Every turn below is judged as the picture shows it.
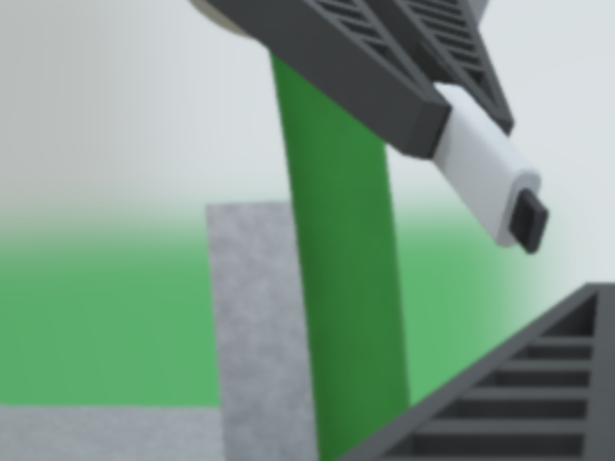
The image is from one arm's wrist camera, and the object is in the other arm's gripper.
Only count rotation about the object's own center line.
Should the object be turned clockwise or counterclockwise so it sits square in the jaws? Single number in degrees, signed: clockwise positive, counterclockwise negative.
8
